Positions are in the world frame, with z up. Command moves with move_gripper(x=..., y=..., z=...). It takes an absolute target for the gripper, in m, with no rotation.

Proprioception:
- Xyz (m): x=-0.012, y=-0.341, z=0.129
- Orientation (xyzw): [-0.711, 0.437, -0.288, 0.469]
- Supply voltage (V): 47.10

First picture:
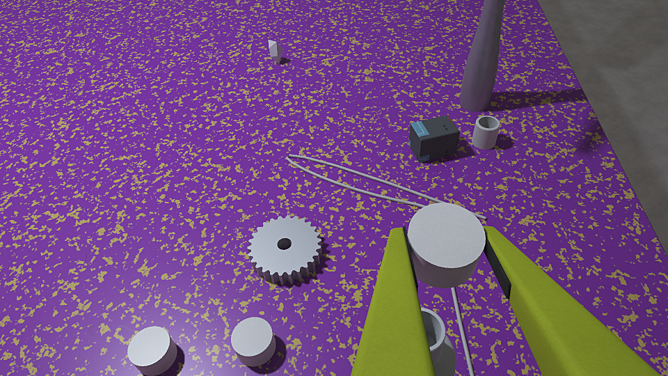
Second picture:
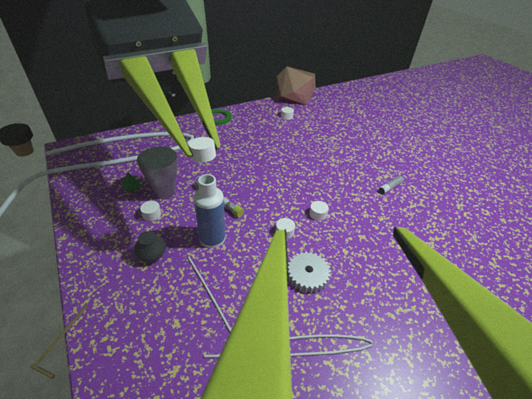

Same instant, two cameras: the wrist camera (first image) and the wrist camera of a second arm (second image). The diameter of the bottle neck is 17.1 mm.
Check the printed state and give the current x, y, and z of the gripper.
x=-0.012, y=-0.341, z=0.129
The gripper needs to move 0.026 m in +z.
move_gripper(x=-0.012, y=-0.341, z=0.155)
